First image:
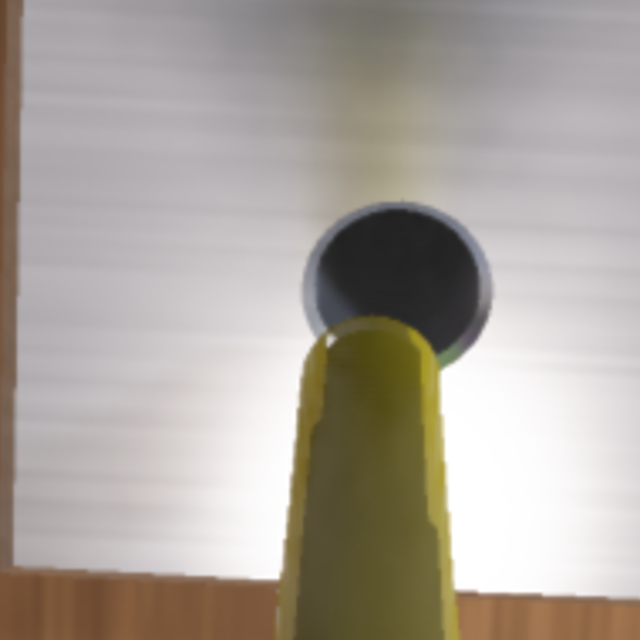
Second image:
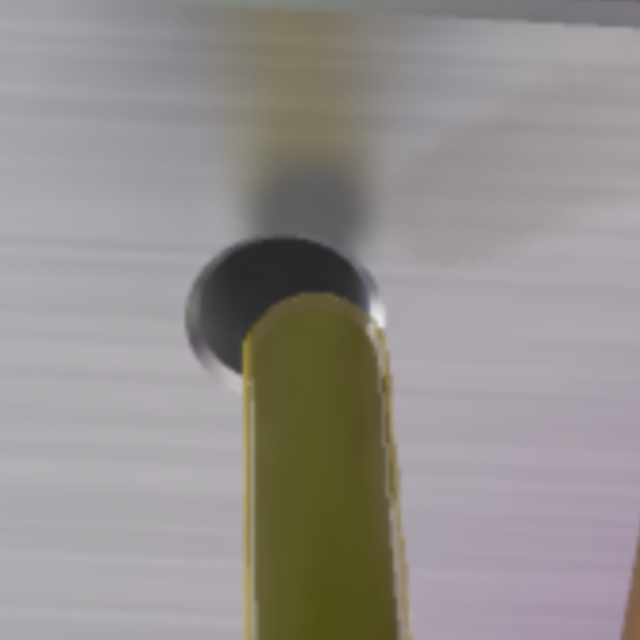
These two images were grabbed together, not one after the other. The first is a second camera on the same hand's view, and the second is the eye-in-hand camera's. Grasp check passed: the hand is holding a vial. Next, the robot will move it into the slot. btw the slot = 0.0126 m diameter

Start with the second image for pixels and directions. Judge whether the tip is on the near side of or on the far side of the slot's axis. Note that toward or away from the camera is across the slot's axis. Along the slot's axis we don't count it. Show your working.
The second image: tip at (314, 348), slot at (284, 319)
The first image: tip at (370, 378), slot at (397, 292)
Let g be the gap along the axis, d the offset away from the second image's camera, and s the offset to the right in the second image
s ≈ 2.1 mm
In the second image it looks 2.1 mm out along the axis: 0.52 g + 0.86 d - 0.01 s = 2.1
In the first image it looks 6.1 mm out along the axis: 0.35 g - 0.93 d + 0.02 s = 6.1
Solving: g = 9.2 mm, d = -3.1 mm
Answer: near side
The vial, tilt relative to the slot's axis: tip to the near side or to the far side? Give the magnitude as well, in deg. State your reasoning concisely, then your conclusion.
If it were straight, the vial would be seen about 32° from end-on
It's seen about 35° from end-on
Its tail end leans 35 - 32 = 3° to the far side, so its tip points to the near side
Answer: near side, 3 degrees
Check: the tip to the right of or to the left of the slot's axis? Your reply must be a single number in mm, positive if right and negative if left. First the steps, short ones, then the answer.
Tip at (314, 348), slot at (284, 319)
Gap along the axis ≈ 9.1 mm
Pushed straight in, it lands at (312, 282)
Its miss has a component of 29.1 px right
Scale that way ≈ 13.84 px/mm
Offset = 29.1 / 13.84 = 2.1 mm
Answer: 2.1
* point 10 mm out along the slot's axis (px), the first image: (398, 342)
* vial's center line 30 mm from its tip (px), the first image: (368, 554)
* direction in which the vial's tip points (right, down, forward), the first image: [0.00, -0.21, 0.98]
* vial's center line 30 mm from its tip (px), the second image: (327, 632)
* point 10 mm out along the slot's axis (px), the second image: (286, 393)
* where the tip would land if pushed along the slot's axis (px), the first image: (371, 330)
